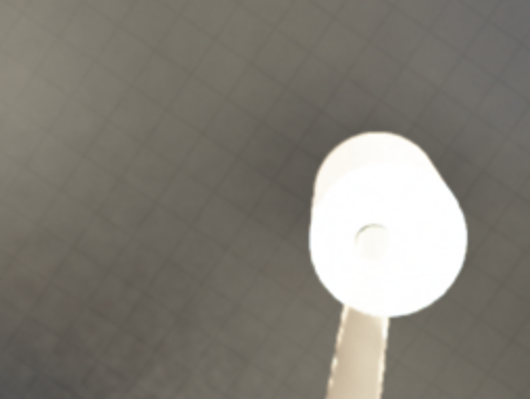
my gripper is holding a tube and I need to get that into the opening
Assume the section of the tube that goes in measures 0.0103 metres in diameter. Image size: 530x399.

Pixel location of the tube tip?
(376, 240)
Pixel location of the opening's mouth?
(372, 242)
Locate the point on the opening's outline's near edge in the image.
(369, 224)
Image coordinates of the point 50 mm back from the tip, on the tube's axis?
(358, 362)
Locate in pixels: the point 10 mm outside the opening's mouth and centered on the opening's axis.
(374, 255)
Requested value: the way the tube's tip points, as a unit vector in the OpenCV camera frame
[0.12, -0.24, 0.96]
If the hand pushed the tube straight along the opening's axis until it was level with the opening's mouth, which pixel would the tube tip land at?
(375, 235)
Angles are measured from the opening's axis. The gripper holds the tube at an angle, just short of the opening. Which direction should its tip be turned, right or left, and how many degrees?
Left, 10 degrees
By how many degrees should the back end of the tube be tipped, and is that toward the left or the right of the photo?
10°, toward the right.
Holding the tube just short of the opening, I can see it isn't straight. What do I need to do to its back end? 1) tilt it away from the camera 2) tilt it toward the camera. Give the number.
2
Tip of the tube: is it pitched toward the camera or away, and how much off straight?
Toward, 9°
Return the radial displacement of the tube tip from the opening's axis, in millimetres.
2.4 mm
